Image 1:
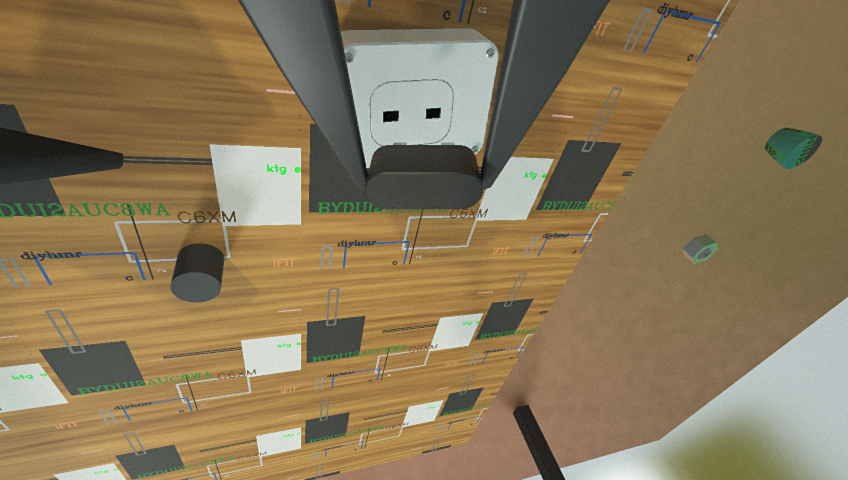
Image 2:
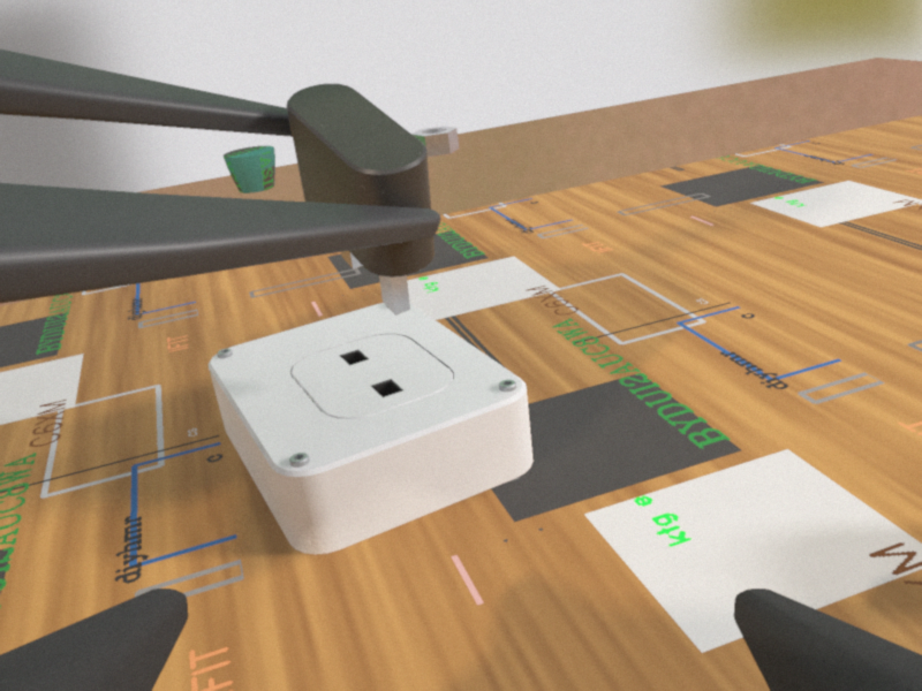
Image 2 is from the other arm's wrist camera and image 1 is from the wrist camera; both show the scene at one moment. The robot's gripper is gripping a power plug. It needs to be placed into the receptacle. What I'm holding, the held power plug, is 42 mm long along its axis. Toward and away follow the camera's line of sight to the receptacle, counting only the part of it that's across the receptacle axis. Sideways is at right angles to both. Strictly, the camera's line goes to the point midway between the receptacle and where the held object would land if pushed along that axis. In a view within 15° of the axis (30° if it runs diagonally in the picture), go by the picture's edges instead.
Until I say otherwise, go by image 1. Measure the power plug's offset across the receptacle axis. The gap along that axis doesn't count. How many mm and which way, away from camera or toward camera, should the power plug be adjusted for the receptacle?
4.3 mm toward the camera.
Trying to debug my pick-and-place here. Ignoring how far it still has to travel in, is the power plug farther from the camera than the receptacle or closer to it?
Farther
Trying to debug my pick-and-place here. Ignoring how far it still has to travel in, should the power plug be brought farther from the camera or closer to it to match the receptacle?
Closer
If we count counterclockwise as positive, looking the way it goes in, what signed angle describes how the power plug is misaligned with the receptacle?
2.6°
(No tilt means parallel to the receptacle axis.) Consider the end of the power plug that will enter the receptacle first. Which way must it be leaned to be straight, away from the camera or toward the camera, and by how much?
Toward the camera, 12.5°
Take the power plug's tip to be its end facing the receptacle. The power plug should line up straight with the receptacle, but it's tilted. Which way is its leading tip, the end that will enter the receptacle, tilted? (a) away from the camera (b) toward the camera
a
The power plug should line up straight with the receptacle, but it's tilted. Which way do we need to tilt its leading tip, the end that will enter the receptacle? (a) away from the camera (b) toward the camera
b
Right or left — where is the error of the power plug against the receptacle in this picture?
Left
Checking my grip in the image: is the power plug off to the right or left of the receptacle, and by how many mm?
Left, 2.8 mm
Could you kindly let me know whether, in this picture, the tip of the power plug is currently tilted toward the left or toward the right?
The tip is tilted toward the right.
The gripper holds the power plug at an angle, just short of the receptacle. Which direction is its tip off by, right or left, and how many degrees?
Right, 11.8 degrees
